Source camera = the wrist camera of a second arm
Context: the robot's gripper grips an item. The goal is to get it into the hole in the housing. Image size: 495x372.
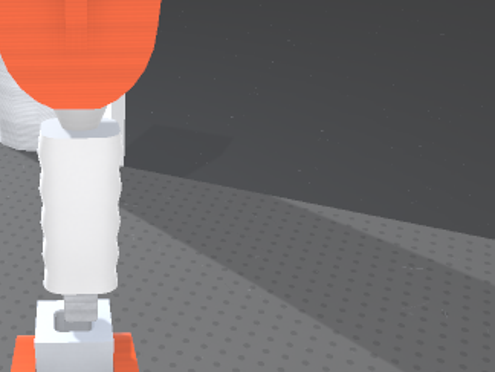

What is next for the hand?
Shift the item 2 mm to the left. Then guide it straight in.
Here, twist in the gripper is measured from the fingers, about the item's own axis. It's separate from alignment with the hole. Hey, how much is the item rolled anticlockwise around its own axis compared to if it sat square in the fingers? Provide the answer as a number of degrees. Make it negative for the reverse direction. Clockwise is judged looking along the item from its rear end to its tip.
0
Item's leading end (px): (80, 313)
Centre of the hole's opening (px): (73, 320)
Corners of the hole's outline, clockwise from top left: (55, 310), (91, 309), (92, 330), (54, 331)
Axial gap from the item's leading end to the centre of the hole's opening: 2 mm
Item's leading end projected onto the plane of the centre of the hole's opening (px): (80, 321)
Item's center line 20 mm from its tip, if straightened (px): (79, 225)
